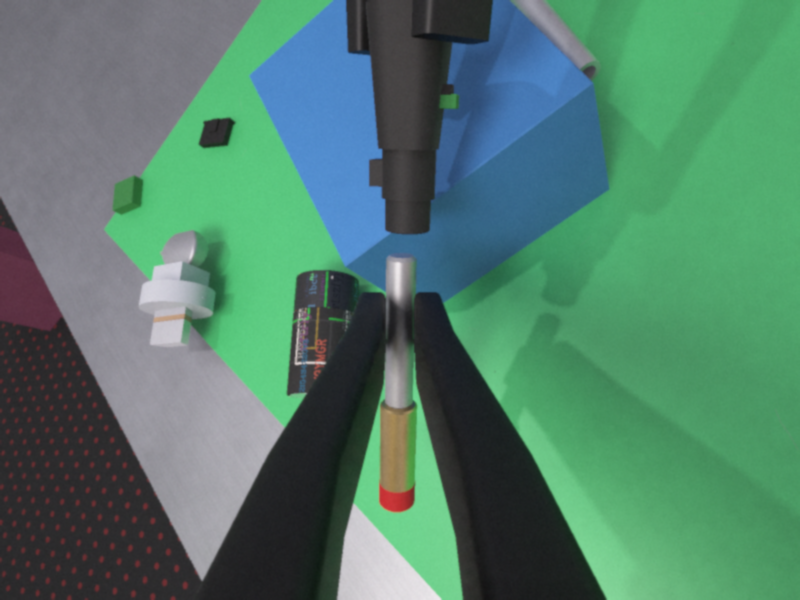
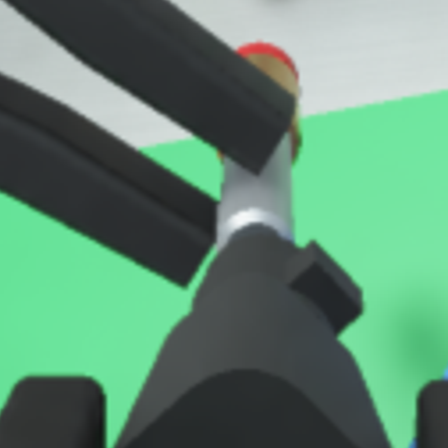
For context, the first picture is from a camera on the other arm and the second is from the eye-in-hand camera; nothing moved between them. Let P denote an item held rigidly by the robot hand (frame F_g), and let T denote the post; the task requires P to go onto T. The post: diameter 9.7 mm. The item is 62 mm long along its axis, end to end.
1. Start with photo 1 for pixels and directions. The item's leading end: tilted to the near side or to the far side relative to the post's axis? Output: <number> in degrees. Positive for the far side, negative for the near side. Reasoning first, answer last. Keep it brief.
If it were straight, the item would be seen about 80° from end-on
It's seen about 80° from end-on
Its tail end leans 80 - 80 = 0°
=> 0

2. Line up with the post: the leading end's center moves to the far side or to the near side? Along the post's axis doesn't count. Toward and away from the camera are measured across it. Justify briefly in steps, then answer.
Photo 1: leading end at (407, 230), post at (401, 255)
Photo 2: leading end at (262, 291), post at (255, 251)
Let g be the gap along the axis, d the offset away from photo 1's camera, and s the offset to the right in photo 1
s ≈ 1.6 mm
In photo 1 it looks 7.9 mm out along the axis: 0.97 g + 0.23 d = 7.9
In photo 2 it looks 0.9 mm across the axis (right is positive): 0.85 d - 0.52 s = 0.9
Solving: g = 7.7 mm, d = 2.0 mm
=> near side

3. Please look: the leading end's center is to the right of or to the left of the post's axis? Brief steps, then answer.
Leading end at (407, 230), post at (401, 255)
Gap along the axis ≈ 7.7 mm
Pushed straight on, it lands at (406, 254)
Its miss has a component of 5.0 px right
Scale that way ≈ 3.14 px/mm
Offset = 5.0 / 3.14 = 1.6 mm
=> right

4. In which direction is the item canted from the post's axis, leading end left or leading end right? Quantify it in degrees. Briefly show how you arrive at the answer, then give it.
Leading end at (407, 230)
50 mm back along its center line: (411, 56)
If it were straight, that would be at (411, 56)
The difference has a component of 0.2 px right
At about 3.5 px/mm, that's 0.2 / 3.5 = 0.1 mm
Its tail end leans asin(0.1 / 50) = 0° that way
=> 0°

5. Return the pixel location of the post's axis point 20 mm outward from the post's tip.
(403, 191)

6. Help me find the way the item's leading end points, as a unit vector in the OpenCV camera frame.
[-0.02, 0.95, 0.31]

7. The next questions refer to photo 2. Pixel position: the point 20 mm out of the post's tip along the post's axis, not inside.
(254, 306)

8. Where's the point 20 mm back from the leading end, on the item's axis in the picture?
(261, 352)

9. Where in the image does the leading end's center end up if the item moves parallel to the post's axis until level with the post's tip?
(262, 270)

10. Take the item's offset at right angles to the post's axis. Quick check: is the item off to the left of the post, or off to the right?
It's off to the right.

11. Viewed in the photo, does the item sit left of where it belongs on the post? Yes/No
No
